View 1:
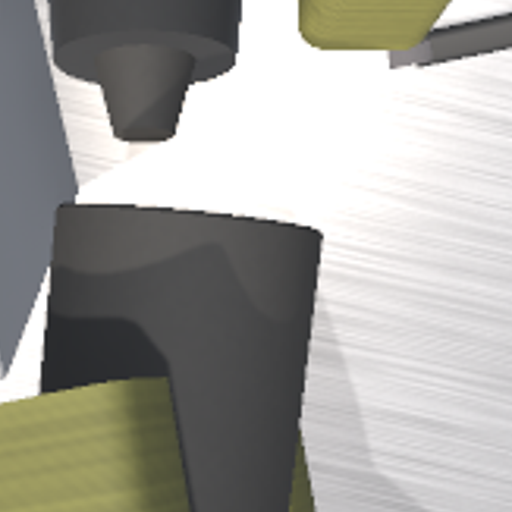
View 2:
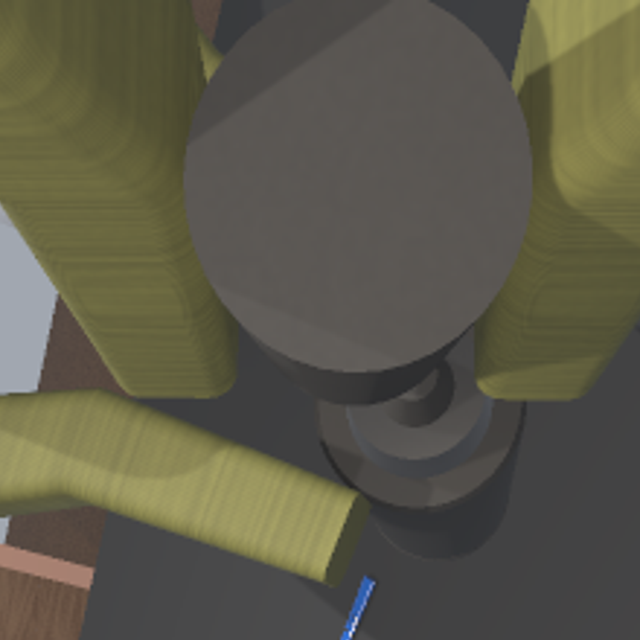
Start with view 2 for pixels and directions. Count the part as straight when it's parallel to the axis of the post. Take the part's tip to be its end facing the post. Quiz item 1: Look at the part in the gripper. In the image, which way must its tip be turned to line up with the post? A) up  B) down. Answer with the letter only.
B
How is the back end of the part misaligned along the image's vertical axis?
Tilted down
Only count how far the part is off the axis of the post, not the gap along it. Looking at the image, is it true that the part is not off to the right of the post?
Yes
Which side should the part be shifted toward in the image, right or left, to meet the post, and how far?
Right, 4.8 mm
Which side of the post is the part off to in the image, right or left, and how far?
Left, 4.8 mm
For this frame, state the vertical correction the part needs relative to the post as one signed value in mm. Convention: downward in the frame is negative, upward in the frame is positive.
-5.5 mm
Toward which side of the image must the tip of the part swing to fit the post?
Right
